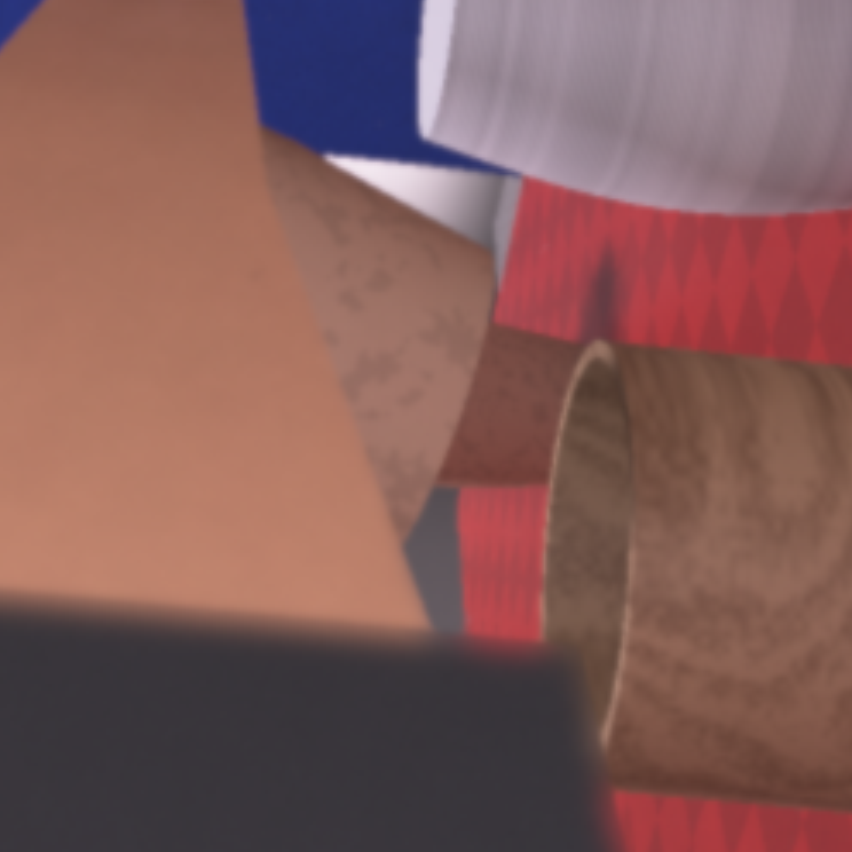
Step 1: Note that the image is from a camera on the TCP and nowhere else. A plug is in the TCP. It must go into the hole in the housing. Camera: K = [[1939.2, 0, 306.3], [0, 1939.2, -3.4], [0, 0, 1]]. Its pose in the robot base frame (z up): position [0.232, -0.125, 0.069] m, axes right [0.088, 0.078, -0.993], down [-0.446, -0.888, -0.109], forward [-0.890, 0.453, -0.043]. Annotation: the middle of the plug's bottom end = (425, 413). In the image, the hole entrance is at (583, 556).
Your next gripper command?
Tilt the plug's back end 15 degrees toward the bottom of the picture and 4 degrees further from the camera, pivoting on its leading end. Shift the plug 8.7 mm toward the bottom of the picture and 7.1 mm further from the camera. Then push it straight in.

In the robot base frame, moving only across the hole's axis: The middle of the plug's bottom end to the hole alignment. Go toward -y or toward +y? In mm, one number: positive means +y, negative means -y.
-6.8

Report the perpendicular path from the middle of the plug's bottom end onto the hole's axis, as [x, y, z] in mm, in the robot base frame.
[-8.9, -6.8, 0.0]

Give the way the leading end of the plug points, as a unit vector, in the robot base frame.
[-0.12, -0.24, -0.96]

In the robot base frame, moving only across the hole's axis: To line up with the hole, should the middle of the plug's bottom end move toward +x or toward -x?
-x

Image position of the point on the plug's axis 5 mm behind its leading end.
(358, 386)

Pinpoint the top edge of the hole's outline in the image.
(595, 357)

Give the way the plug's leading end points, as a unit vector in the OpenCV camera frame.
[0.93, 0.37, 0.04]

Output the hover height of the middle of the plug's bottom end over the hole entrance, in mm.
13.1 mm

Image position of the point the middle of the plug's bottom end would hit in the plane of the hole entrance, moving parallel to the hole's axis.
(612, 432)

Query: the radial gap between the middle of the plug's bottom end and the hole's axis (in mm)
11.2 mm
